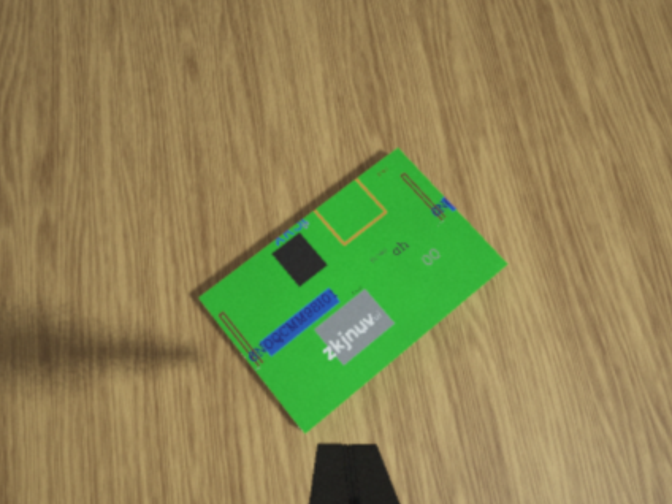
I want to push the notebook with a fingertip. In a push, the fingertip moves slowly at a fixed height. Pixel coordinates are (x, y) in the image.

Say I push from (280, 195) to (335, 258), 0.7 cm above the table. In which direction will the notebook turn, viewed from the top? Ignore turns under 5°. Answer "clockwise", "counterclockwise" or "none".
none
